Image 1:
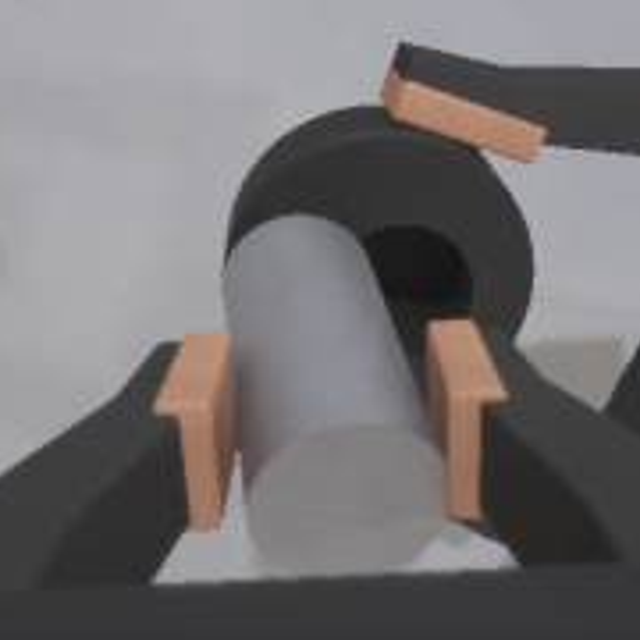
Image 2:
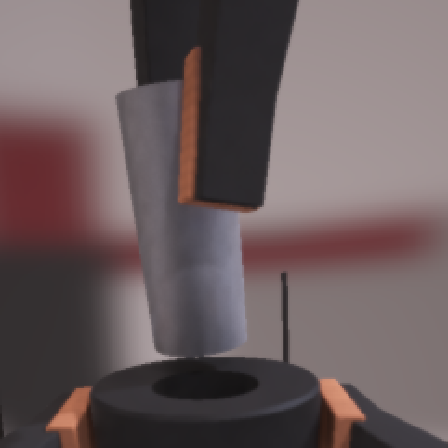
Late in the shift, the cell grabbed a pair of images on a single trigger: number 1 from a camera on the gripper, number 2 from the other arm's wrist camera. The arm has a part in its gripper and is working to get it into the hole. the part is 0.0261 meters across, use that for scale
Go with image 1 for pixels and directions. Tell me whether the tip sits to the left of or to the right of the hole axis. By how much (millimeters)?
left, 18.0 mm
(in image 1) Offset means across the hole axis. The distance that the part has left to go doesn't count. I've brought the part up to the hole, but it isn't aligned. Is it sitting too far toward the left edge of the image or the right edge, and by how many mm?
The left edge, 18.0 mm
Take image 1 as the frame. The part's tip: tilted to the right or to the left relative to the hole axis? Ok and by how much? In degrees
left, 4 degrees
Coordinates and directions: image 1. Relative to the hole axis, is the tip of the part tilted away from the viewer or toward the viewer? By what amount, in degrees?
toward, 6 degrees
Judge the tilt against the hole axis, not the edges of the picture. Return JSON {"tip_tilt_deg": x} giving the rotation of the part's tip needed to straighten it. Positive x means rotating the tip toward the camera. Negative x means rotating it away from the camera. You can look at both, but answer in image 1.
{"tip_tilt_deg": -6}
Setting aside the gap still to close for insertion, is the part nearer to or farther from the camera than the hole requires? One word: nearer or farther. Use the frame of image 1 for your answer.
nearer
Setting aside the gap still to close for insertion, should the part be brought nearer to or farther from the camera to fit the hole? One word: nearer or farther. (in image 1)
farther
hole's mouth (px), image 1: (401, 294)
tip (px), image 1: (297, 284)
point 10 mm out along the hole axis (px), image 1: (408, 317)
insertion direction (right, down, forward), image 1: [-0.08, -0.49, 0.87]
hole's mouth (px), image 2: (205, 383)
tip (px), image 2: (200, 341)
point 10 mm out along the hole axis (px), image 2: (203, 343)
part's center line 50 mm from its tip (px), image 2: (177, 135)
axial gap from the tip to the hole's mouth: 6.9 mm
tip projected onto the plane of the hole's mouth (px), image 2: (201, 365)
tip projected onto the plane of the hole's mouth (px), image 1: (296, 269)
